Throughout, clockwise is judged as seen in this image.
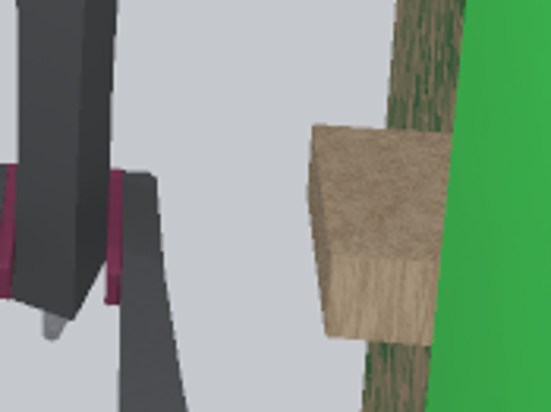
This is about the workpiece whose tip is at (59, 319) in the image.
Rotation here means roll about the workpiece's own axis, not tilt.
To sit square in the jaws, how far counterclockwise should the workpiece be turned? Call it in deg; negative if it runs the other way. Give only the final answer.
+20
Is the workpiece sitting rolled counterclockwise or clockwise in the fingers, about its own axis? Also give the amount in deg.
20° clockwise
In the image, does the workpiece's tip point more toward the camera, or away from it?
Away
